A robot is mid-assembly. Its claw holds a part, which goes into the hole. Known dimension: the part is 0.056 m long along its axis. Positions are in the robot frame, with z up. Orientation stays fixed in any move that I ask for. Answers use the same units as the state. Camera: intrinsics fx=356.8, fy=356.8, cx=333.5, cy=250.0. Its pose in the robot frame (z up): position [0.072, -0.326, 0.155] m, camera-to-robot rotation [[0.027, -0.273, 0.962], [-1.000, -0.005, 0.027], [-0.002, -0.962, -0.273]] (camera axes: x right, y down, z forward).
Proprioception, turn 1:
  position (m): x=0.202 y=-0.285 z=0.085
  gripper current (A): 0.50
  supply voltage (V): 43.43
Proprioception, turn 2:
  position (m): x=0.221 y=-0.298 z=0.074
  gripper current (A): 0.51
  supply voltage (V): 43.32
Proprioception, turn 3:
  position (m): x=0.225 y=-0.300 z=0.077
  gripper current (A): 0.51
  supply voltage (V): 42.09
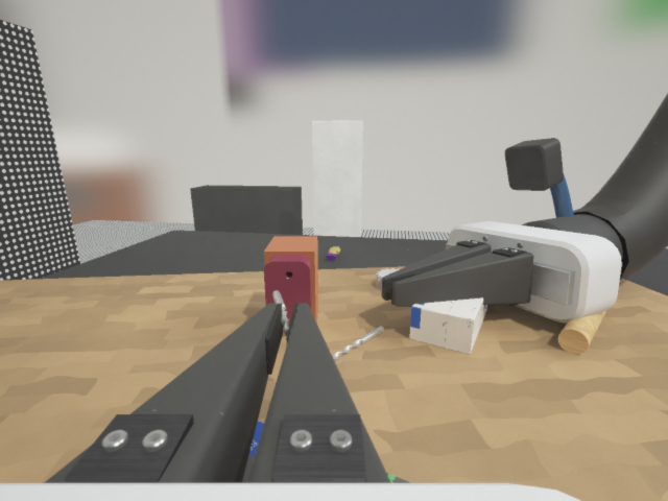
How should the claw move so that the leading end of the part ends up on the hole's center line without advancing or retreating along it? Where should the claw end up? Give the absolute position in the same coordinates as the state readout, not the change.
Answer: x=0.225 y=-0.304 z=0.078

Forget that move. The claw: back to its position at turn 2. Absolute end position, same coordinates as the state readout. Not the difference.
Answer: x=0.221 y=-0.298 z=0.074

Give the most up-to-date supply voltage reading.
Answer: 42.09 V

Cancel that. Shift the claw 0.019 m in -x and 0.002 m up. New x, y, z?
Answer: x=0.206 y=-0.300 z=0.079
